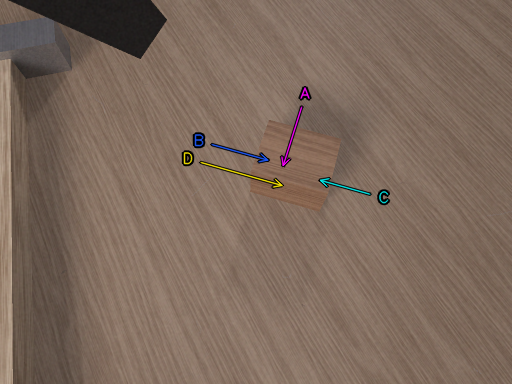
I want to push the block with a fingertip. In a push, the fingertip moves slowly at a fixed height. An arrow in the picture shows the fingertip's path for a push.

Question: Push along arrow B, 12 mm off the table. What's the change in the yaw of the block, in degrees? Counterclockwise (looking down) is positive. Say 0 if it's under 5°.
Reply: 0
